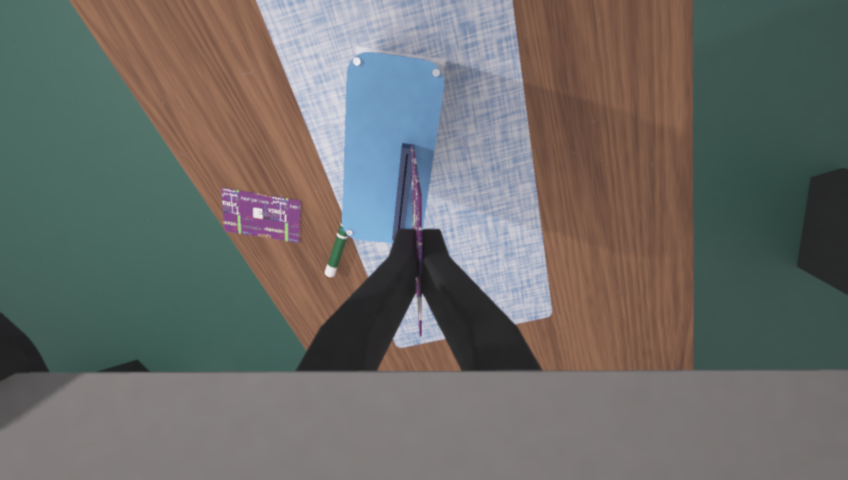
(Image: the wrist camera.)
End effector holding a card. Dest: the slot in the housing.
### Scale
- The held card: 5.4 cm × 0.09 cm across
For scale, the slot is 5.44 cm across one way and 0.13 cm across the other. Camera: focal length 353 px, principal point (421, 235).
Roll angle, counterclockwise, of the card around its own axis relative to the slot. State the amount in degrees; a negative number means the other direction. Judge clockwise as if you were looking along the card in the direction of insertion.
+7.3
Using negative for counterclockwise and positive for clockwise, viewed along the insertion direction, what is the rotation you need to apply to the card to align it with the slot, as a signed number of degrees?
+7.3°
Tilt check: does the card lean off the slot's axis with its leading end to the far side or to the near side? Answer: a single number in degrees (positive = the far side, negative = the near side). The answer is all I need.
+2.7
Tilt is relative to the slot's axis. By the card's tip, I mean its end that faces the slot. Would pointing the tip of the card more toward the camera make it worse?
No
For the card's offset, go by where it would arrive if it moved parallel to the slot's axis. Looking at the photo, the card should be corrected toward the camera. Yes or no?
No
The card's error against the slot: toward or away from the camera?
Toward
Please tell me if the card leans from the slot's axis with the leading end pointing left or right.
Left
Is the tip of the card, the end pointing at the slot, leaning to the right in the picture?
No
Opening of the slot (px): (402, 197)
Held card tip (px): (412, 194)
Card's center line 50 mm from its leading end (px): (416, 230)
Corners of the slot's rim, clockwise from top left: (405, 155), (408, 155), (399, 235), (397, 235)
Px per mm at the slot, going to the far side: 1.5
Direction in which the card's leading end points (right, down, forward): [-0.05, -0.41, 0.91]
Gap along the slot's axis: 19.0 mm
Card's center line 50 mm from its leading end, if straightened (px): (411, 234)
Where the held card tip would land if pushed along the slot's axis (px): (413, 183)
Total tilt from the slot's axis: 3.5°
